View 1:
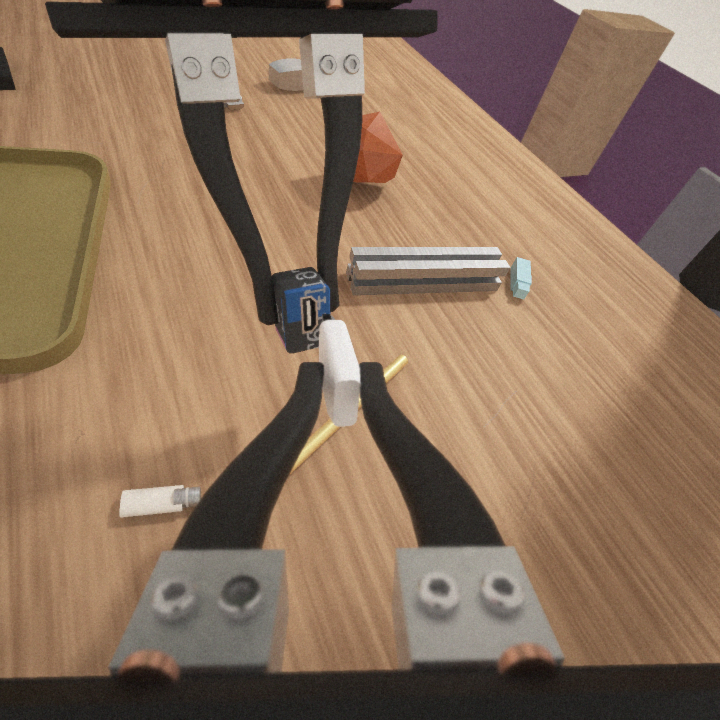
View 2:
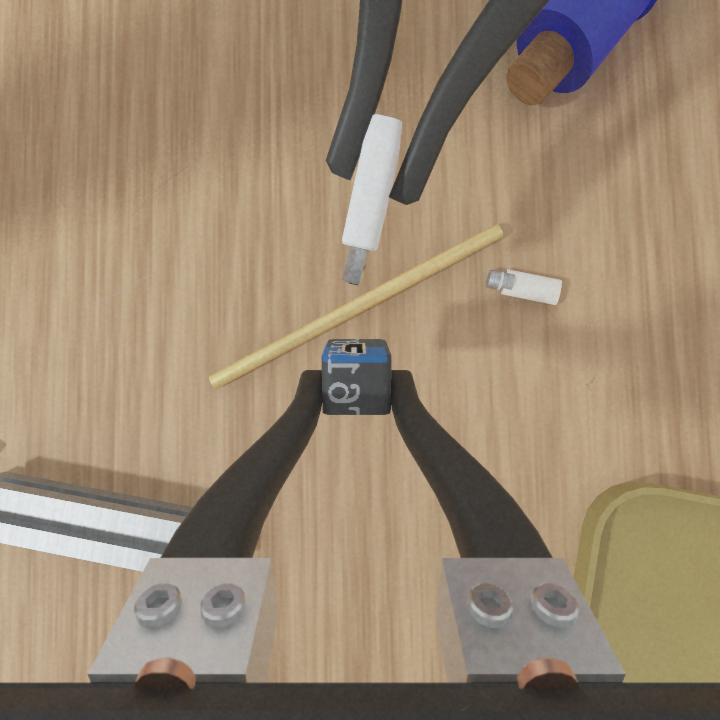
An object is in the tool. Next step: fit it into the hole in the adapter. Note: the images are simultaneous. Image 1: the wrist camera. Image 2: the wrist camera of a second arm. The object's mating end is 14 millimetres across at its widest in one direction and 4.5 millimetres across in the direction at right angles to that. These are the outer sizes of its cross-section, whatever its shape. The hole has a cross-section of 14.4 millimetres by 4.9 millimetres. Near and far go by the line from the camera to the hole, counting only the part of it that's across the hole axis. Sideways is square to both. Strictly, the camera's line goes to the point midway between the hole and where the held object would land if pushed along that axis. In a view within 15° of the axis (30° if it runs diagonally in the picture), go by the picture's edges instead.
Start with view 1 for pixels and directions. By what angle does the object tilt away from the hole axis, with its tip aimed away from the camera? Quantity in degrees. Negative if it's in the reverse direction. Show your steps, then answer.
If it were straight, the object would be seen about 40° from end-on
It's seen about 32° from end-on
Its rear end leans 40 - 32 = 8° toward the camera, so its tip points away from the camera
Answer: 8
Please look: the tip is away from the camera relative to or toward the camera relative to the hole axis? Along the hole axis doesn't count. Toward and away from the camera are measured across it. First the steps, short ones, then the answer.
View 1: tip at [327, 331], hole at [309, 314]
View 2: tip at [352, 281], hole at [353, 348]
Let g be the gap along the axis, d the offset away from view 1's camera, and s the offset to the right in view 1
s ≈ 2.1 mm
In view 1 it looks 8.1 mm out along the axis: 0.6 g + 0.8 d - 0.01 s = 8.1
In view 2 it looks 17.5 mm out along the axis: 0.98 g + 0.16 d - 0.08 s = 17.5
Solving: g = 18.7 mm, d = -3.8 mm
Answer: toward
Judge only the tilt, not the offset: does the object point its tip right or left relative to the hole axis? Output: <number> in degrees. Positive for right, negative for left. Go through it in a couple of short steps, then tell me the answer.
Tip at [327, 331]
30 mm back along its center line: [341, 385]
If it were straight, that would be at [363, 385]
The difference has a component of 18.6 px left
At about 3.43 px/mm, that's 18.6 / 3.43 = 5.4 mm
Its rear end leans asin(5.4 / 30) = 10° that way, so its tip points right
Answer: 10
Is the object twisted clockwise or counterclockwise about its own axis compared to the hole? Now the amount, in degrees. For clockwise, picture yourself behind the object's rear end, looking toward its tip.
clockwise, 4°
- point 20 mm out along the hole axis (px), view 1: [328, 343]
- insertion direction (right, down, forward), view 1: [-0.40, -0.58, 0.71]
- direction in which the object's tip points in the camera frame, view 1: [-0.18, -0.58, 0.80]
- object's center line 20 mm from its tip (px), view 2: [370, 203]
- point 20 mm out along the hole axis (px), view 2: [353, 275]
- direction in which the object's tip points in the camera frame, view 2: [-0.23, 0.94, 0.25]
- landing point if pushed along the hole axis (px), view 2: [352, 350]
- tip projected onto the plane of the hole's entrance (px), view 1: [310, 304]
